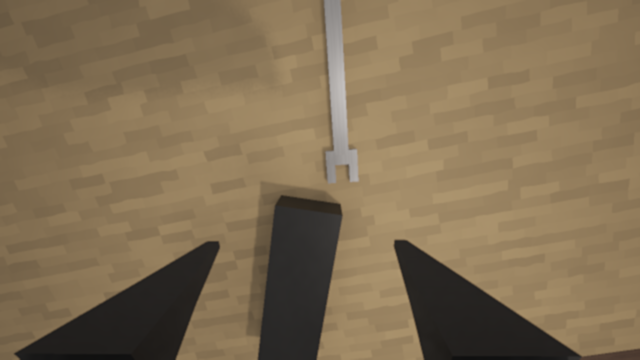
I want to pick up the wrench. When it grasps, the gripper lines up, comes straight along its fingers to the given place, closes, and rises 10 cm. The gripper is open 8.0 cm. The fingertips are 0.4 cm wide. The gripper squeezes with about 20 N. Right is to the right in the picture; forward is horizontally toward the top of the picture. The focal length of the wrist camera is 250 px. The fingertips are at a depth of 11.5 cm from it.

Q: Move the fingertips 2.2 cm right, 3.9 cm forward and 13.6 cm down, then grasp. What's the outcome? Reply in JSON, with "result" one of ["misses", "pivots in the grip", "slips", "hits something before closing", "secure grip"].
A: {"result": "secure grip"}
